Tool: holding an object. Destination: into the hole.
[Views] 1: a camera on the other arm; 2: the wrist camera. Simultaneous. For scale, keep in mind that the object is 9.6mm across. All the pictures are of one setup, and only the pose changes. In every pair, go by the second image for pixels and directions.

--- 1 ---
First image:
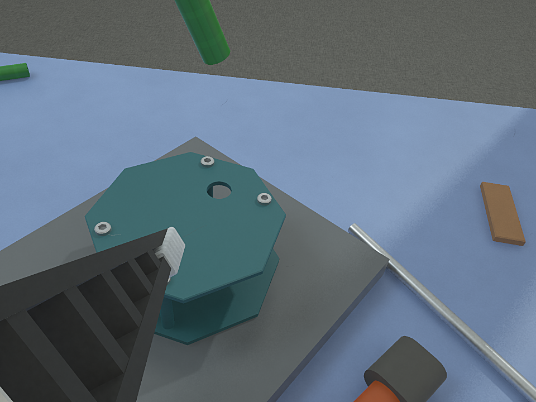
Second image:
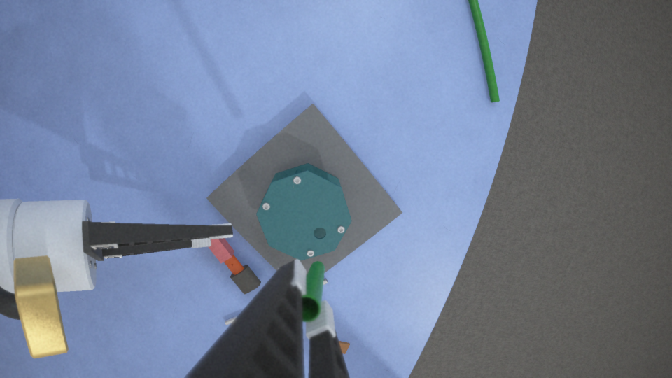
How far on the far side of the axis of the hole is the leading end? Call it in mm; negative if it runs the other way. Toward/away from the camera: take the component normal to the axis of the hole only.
-1

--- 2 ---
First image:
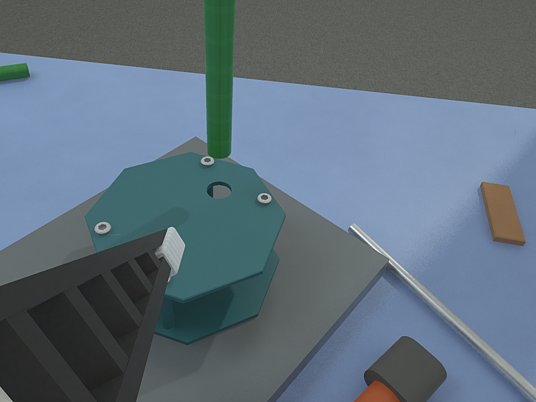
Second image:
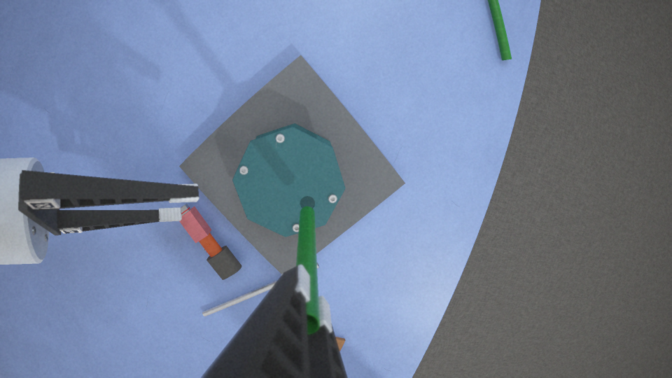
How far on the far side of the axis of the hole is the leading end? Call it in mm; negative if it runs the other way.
0

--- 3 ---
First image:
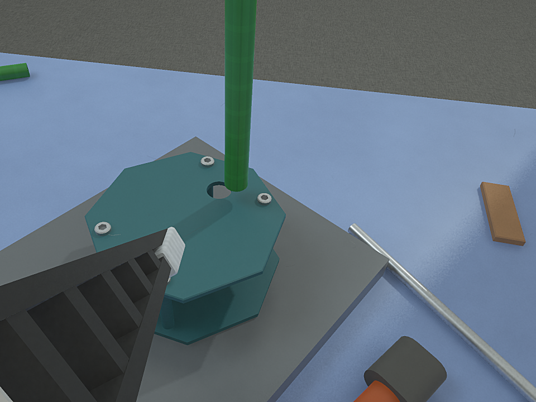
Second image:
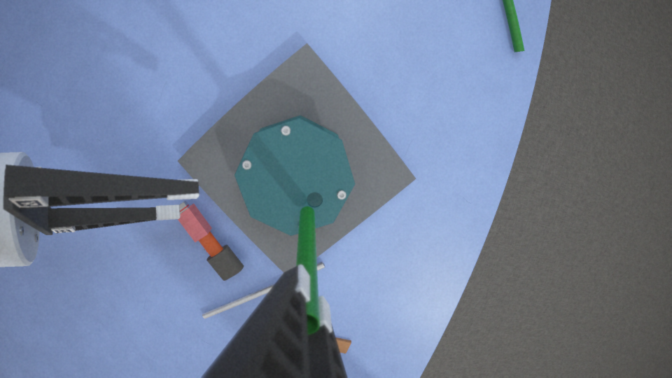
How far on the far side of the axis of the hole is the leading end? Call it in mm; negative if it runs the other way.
6
